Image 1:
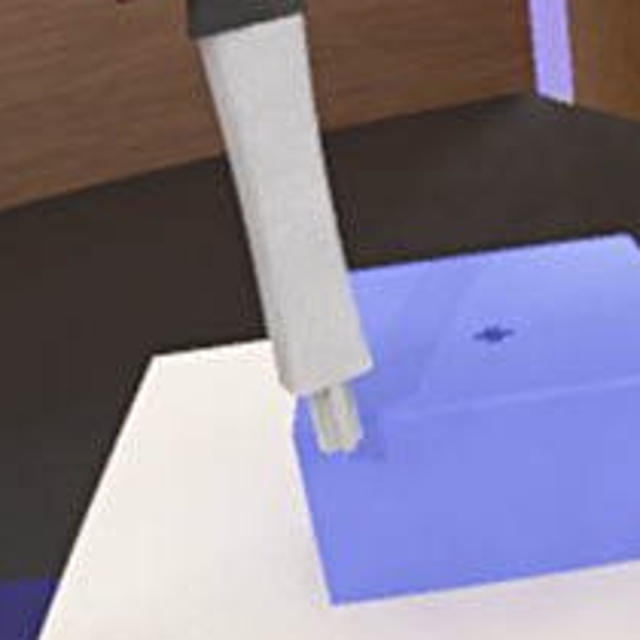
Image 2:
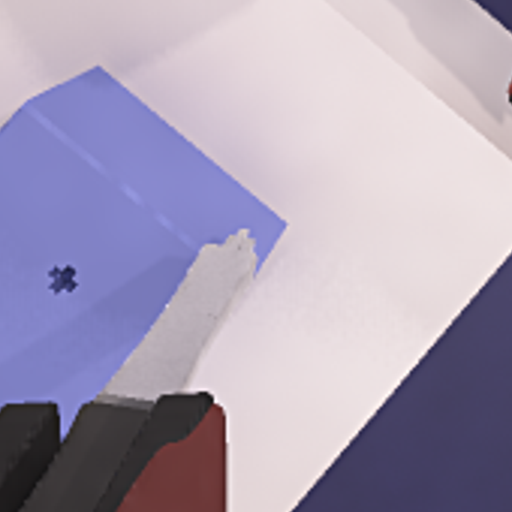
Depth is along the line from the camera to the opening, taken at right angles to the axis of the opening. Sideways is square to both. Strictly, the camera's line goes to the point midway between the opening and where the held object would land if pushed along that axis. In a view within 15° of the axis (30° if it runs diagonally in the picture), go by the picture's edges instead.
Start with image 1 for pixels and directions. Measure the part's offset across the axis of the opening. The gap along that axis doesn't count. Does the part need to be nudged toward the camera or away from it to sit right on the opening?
Away from it
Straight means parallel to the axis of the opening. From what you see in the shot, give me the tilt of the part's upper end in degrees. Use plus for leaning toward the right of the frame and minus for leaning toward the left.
-2°
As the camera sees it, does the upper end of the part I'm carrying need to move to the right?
Yes
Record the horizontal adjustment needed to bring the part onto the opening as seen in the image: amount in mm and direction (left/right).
21 mm right
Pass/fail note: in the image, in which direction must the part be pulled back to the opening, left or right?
Right
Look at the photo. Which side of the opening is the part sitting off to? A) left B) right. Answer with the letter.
A
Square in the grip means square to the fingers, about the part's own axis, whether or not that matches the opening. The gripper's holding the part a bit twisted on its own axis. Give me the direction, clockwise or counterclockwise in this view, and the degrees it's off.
Clockwise, 15°
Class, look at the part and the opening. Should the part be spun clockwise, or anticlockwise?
clockwise
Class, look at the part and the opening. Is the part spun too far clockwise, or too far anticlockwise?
anticlockwise
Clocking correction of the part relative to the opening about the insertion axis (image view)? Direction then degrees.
CW 27 deg
